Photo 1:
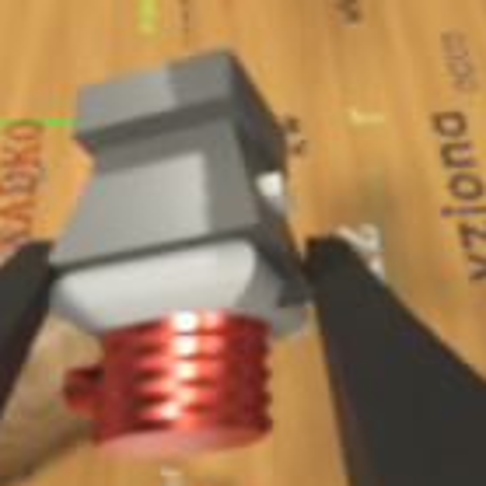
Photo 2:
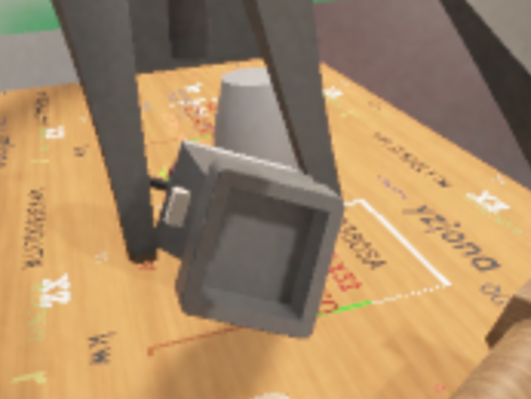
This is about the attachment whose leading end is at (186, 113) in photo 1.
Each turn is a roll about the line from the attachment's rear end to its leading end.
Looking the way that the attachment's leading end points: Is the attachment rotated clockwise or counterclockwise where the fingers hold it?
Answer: Counterclockwise
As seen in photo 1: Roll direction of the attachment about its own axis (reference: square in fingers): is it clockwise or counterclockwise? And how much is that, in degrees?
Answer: Counterclockwise, 22°
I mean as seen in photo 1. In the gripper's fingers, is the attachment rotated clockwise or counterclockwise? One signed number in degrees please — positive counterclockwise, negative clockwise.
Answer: 22
